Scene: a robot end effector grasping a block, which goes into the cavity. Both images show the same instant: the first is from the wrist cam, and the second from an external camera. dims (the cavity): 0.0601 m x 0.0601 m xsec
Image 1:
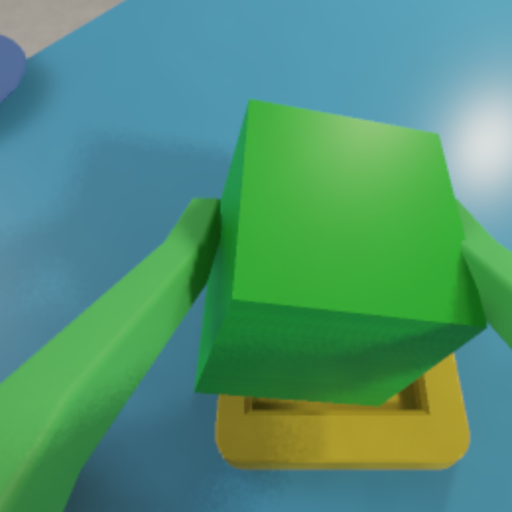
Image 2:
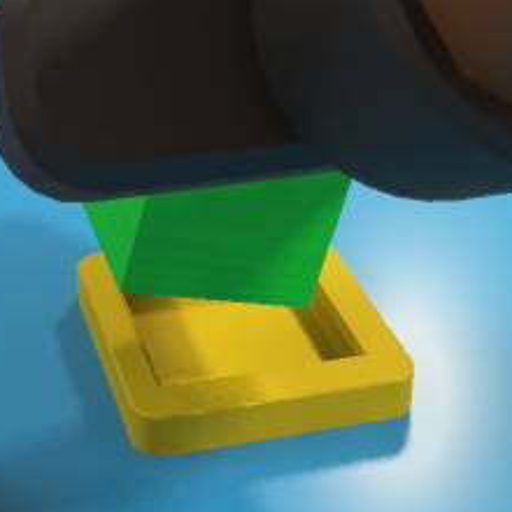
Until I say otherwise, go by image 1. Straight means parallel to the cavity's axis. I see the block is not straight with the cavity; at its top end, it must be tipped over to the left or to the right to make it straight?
It must be tipped to the left.
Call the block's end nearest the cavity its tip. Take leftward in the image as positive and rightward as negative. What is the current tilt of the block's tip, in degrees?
15°
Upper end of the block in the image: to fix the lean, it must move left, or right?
left
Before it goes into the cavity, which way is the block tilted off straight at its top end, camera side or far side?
Far side
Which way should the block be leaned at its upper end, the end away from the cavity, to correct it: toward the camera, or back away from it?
Toward the camera
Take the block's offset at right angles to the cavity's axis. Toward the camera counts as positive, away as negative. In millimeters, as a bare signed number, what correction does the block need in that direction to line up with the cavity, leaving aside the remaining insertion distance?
-7.2
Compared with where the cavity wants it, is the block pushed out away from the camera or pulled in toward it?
Pulled in
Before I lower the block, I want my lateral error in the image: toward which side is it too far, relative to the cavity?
The left.
